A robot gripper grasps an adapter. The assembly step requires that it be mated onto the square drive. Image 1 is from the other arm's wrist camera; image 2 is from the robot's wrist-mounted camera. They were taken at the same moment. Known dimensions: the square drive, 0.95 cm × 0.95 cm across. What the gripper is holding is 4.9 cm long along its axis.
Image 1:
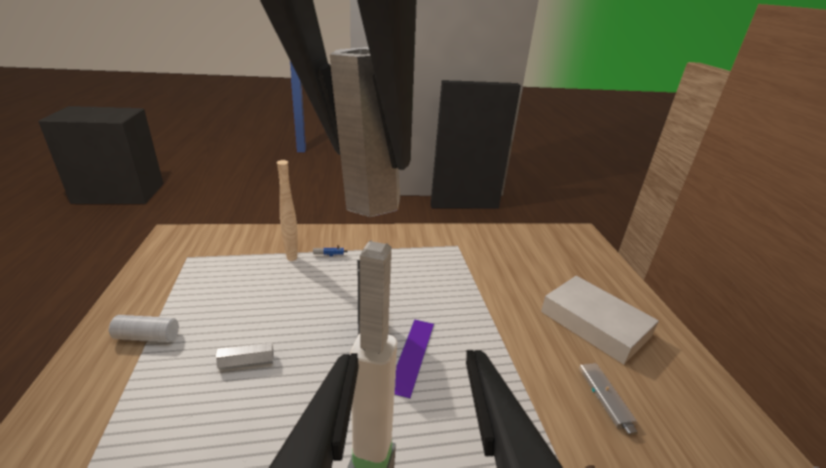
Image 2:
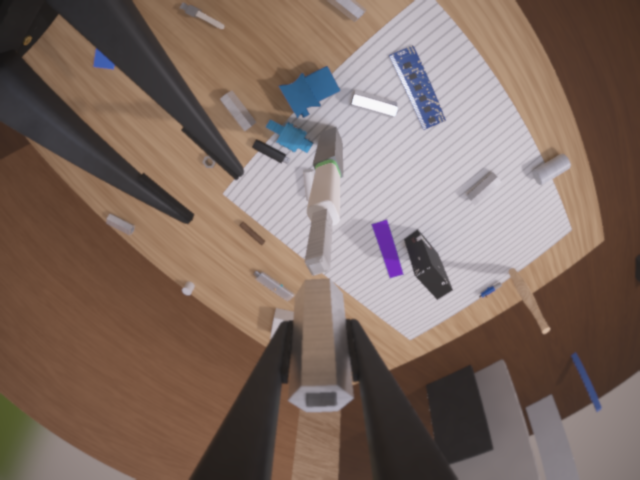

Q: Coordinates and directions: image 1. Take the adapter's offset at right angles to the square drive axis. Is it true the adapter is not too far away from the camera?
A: No

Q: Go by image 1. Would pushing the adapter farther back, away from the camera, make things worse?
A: Yes

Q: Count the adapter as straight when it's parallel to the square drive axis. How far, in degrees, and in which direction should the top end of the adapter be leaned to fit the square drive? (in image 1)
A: 5° to the right

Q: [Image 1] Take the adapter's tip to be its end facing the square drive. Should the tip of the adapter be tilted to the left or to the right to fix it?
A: The tip should be tilted to the left.

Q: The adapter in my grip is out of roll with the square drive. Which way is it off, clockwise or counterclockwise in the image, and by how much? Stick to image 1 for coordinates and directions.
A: Clockwise, by 19°.

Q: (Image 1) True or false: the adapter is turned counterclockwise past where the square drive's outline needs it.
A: False

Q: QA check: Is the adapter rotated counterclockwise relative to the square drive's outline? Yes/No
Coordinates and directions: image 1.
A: No

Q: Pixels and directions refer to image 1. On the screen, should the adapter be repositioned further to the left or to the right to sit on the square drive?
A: It should be repositioned further to the right.

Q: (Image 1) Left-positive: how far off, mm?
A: 1.0 mm

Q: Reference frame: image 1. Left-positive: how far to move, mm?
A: -1.0 mm
